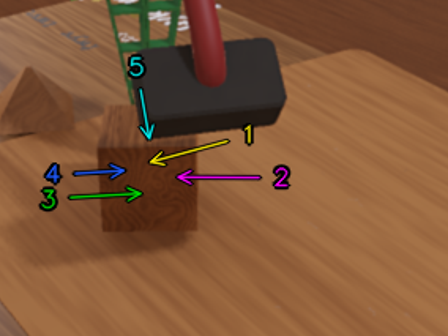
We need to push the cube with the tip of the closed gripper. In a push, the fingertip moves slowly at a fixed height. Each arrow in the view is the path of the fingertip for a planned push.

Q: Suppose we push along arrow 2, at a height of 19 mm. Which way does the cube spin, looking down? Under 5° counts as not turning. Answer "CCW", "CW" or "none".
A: none
